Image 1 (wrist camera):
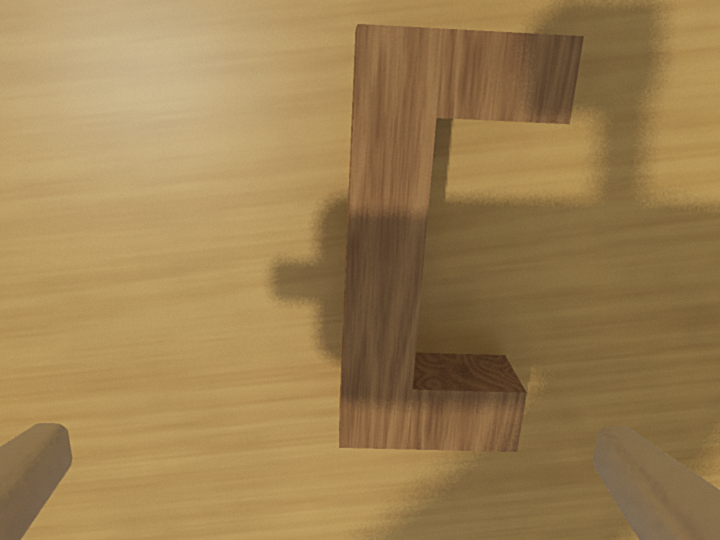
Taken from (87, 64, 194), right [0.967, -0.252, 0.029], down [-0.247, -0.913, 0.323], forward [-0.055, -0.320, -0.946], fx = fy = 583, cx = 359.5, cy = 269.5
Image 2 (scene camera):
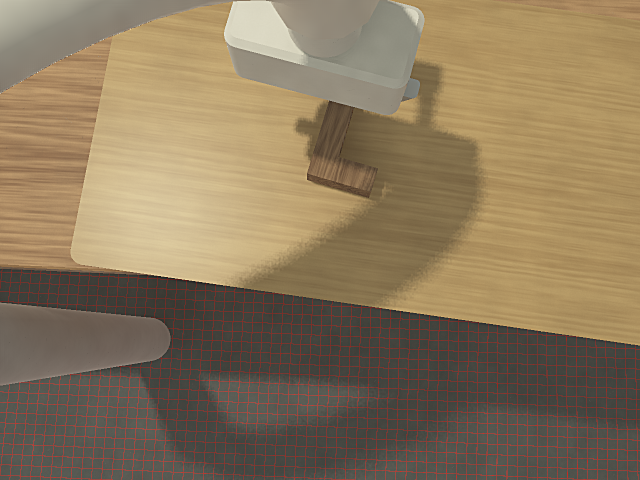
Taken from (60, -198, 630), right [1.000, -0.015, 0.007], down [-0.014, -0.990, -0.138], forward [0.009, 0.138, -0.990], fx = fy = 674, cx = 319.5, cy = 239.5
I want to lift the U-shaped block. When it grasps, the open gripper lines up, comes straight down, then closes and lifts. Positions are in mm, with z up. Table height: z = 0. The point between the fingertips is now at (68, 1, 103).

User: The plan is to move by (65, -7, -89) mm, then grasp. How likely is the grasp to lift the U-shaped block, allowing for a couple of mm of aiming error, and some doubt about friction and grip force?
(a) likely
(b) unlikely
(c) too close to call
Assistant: b

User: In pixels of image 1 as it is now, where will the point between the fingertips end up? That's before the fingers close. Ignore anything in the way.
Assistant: (535, 252)
